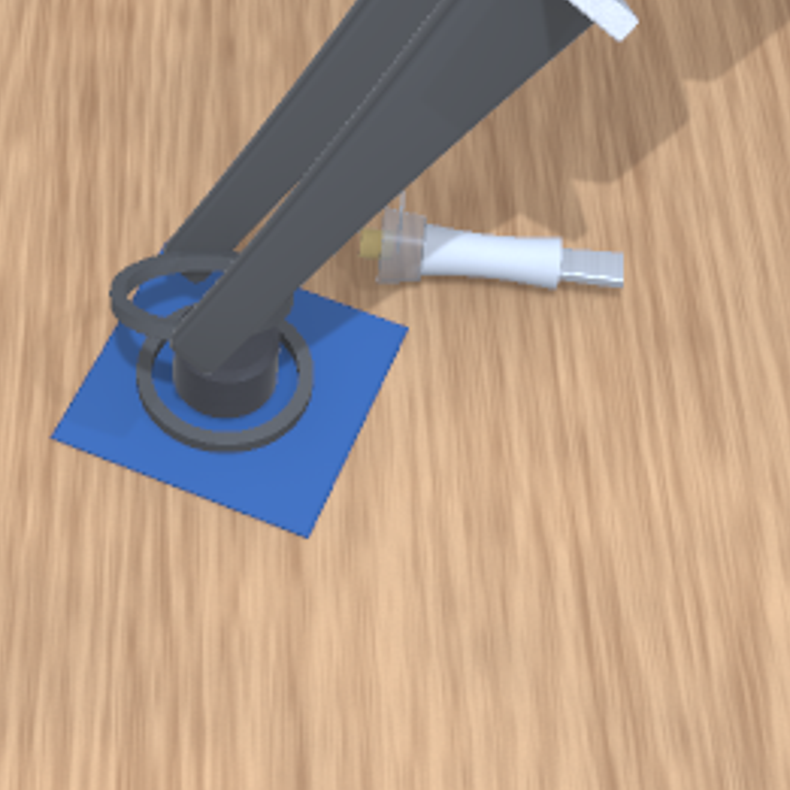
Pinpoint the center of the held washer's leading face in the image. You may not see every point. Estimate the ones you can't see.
(201,302)
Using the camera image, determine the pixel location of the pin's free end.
(227,334)
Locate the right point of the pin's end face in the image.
(271,335)
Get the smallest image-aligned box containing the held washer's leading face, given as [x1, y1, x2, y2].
[110, 264, 293, 343]
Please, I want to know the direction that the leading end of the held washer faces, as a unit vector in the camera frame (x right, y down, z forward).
[0.00, 0.94, 0.35]
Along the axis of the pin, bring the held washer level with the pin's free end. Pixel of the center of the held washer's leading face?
(200,329)
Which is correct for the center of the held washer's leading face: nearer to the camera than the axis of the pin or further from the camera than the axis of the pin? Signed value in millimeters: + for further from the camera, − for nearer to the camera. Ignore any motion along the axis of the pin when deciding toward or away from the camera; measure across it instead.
+1
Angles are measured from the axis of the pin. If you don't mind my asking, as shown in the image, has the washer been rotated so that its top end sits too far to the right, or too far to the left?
Its top end sits 3° too far to the left.
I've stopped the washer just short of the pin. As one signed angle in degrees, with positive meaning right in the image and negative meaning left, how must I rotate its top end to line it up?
3°
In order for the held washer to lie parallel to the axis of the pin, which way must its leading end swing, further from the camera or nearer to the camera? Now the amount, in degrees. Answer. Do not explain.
Further, 27°
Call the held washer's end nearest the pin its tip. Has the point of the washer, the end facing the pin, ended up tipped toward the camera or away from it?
Toward the camera
